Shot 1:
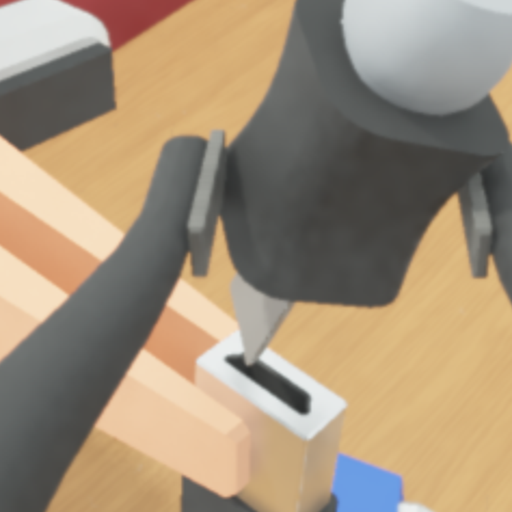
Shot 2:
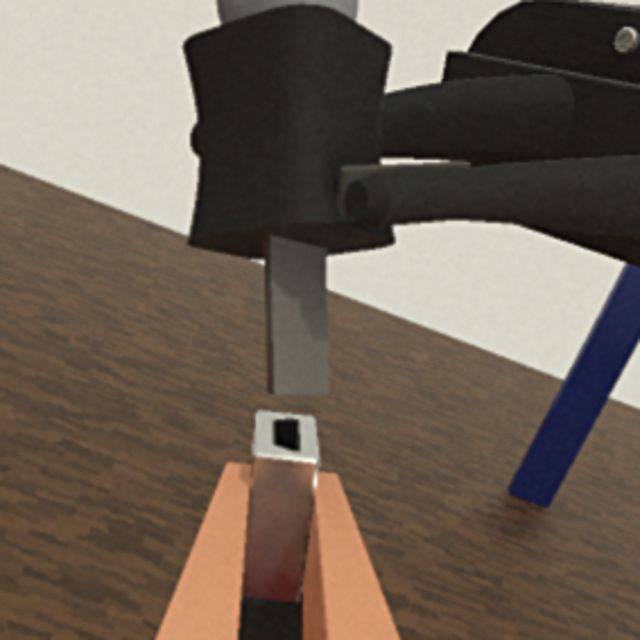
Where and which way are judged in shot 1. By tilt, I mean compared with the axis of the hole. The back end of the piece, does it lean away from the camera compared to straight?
No
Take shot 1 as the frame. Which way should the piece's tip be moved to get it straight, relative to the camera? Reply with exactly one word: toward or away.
toward
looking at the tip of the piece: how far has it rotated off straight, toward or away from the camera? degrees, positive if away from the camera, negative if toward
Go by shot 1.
+5°
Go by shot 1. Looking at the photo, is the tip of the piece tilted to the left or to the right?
To the left.
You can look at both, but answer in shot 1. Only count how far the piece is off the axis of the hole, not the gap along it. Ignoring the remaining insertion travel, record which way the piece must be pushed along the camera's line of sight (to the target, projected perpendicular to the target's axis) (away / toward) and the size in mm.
Toward, 3.1 mm
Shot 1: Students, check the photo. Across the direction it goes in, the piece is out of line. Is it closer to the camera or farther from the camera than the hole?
Farther
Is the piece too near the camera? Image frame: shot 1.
No
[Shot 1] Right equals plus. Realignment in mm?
4.7 mm
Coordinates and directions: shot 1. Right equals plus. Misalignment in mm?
-4.7 mm
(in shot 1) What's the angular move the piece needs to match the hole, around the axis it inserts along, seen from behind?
35 degrees counterclockwise
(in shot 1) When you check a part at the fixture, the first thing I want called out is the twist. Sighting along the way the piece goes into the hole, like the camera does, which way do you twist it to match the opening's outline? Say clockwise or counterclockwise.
counterclockwise
